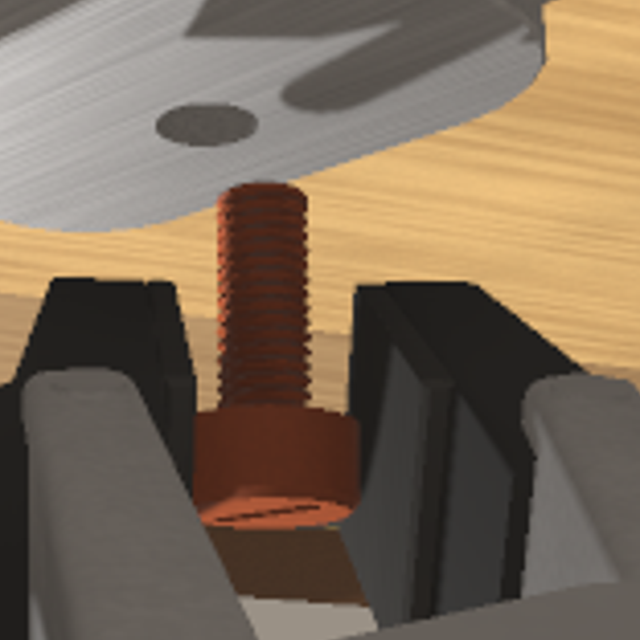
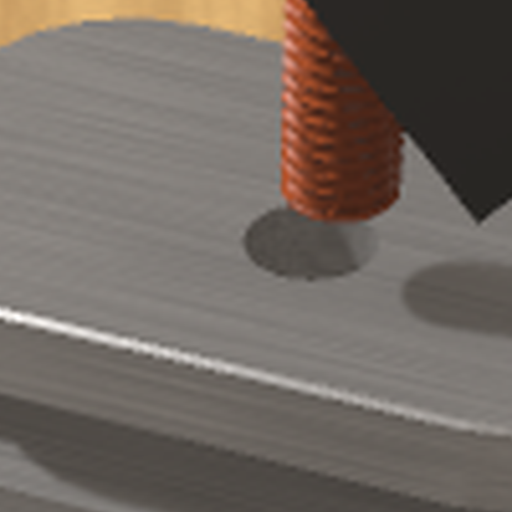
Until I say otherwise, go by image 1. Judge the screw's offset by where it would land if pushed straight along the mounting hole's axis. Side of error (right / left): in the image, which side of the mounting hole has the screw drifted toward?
Right
